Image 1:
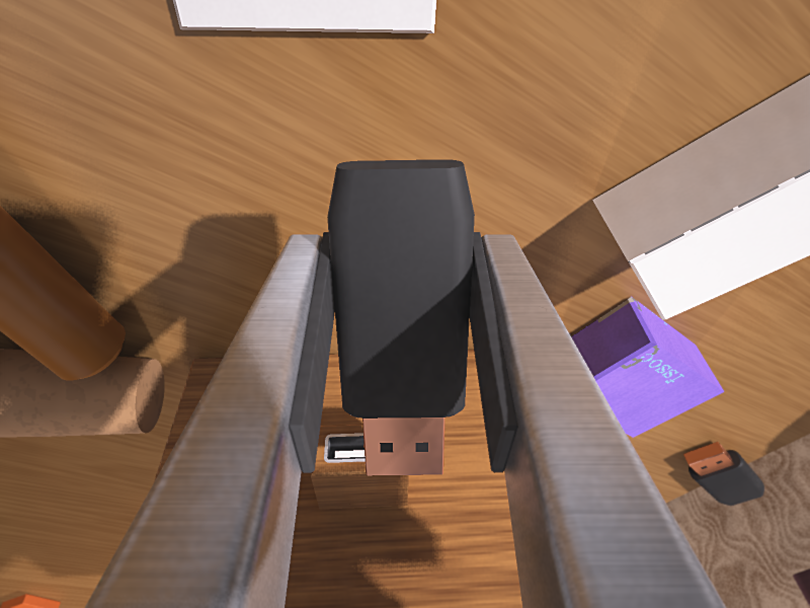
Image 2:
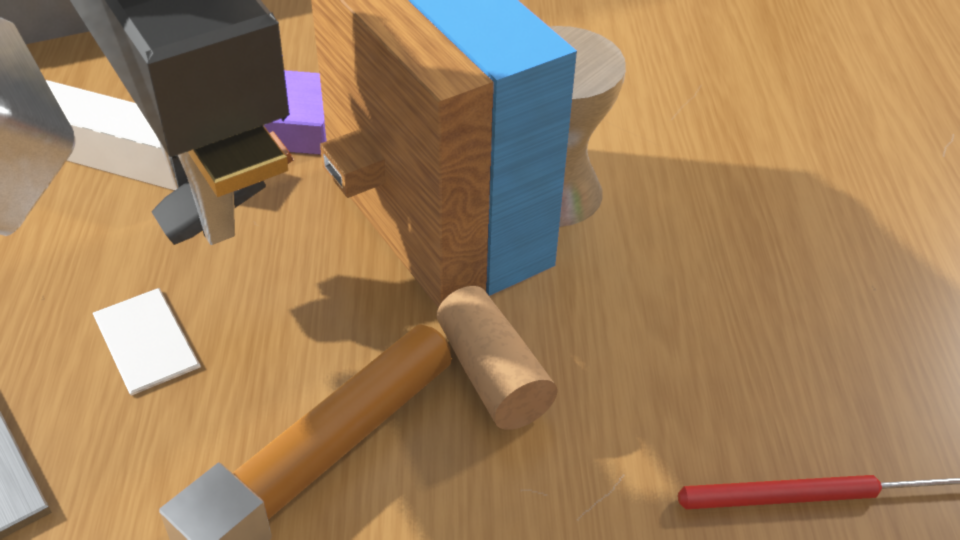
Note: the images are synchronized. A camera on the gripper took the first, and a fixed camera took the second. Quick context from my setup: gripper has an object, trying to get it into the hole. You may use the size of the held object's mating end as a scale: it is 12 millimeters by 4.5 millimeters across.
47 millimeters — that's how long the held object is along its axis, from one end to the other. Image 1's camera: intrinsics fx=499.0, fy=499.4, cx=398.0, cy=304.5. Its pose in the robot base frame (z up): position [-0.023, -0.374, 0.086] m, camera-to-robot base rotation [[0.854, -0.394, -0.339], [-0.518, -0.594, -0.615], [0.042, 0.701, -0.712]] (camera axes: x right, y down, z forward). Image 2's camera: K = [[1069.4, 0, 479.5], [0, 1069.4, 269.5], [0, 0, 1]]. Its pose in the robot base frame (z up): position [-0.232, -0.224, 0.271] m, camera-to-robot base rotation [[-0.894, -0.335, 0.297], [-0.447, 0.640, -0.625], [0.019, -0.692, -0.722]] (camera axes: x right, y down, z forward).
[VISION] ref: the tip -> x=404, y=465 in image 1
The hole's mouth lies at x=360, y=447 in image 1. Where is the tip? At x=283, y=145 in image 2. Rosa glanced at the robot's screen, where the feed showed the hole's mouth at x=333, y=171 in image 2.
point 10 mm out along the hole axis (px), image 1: x=357, y=418
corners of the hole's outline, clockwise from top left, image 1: x=328, y=437, x=391, y=434, x=392, y=457, x=327, y=459
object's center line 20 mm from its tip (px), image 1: x=402, y=357
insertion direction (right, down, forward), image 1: [0.00, 0.71, 0.70]
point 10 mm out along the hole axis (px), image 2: x=305, y=181
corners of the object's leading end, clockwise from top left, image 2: x=272, y=130, x=289, y=151, x=294, y=160, x=278, y=138
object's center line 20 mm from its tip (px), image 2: x=232, y=180
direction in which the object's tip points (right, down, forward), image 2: [0.80, -0.58, 0.13]
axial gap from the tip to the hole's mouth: 0.0129 m
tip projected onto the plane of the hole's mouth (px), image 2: x=319, y=132
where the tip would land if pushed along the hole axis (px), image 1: x=403, y=501
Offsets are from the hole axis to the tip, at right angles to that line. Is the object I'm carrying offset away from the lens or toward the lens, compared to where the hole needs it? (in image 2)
It's offset toward the lens.
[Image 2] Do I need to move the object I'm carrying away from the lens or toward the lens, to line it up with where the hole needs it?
I need to move it away from the lens.
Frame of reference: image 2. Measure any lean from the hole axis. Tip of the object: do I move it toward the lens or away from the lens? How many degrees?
Away from the lens, 13°
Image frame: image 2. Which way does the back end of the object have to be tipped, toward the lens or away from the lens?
Toward the lens
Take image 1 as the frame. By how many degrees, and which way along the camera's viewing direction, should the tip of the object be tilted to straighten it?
19° away from the camera
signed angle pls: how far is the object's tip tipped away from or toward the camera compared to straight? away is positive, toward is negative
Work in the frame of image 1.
-19°
